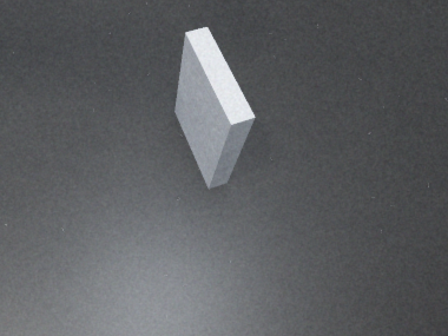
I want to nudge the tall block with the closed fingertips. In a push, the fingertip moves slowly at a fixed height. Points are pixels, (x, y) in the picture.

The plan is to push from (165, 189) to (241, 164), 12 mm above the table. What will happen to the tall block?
It slides, and turns counterclockwise by about 40° (seen from above).
